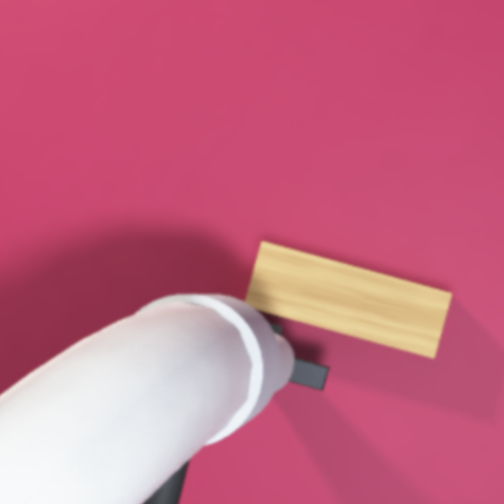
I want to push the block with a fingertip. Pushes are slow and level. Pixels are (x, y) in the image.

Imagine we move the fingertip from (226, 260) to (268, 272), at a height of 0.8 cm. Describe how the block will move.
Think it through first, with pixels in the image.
In the image, it goes mostly right.
The center of mass is at (349, 299).
The push's line passes through the center of mass.
Pushing right, through the center of mass, slides it with almost no turn.
Answer: It slides along with almost no turn.
